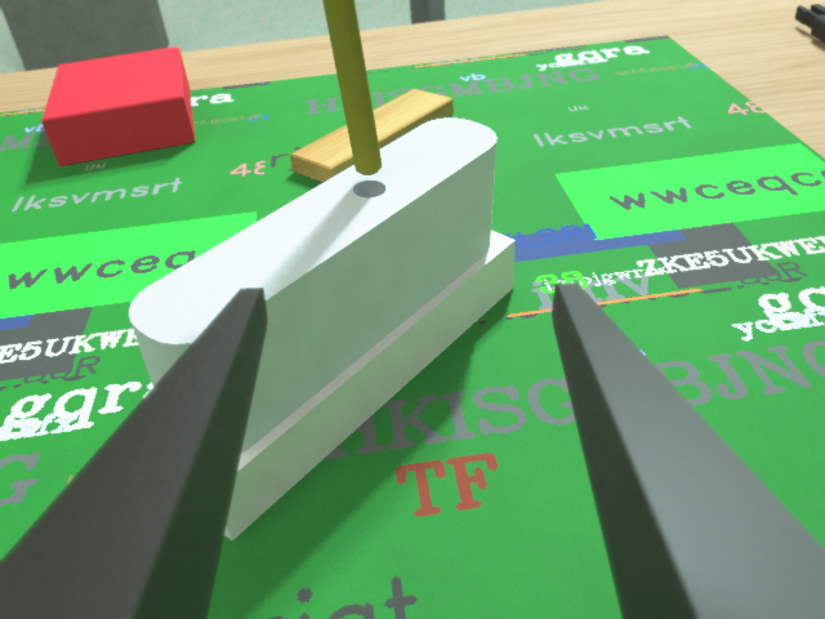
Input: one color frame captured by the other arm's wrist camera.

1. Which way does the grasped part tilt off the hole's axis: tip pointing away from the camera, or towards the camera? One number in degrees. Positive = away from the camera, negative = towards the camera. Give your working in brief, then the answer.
If it were straight, the grasped part would be seen about 60° from end-on
It's seen about 65° from end-on
Its back end leans 65 - 60 = 5° away from the camera, so its tip points towards the camera
Answer: -5

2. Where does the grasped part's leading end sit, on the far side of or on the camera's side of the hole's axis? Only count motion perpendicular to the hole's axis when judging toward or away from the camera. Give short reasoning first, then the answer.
Tip at (369, 171), hole at (369, 188)
Gap along the axis ≈ 2.1 mm
Pushed straight in, it lands at (370, 180)
Its miss has a component of 8.6 px away from the camera
Scale that way ≈ 2.5 px/mm
Offset = 8.6 / 2.5 = 3.4 mm
Answer: Far side

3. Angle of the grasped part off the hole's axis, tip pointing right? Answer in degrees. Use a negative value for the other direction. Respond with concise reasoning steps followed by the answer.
Tip at (369, 171)
30 mm back along its center line: (342, 23)
If it were straight, that would be at (361, 25)
The difference has a component of 18.2 px left
At about 5.47 px/mm, that's 18.2 / 5.47 = 3.3 mm
Its back end leans asin(3.3 / 30) = 6° that way, so its tip points right
Answer: 6

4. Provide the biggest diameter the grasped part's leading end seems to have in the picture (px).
19 px

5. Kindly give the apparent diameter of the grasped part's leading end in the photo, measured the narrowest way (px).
8 px

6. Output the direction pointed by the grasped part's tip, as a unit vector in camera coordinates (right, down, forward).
[0.13, 0.80, 0.59]

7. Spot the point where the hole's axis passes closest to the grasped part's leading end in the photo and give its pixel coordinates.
(369, 179)
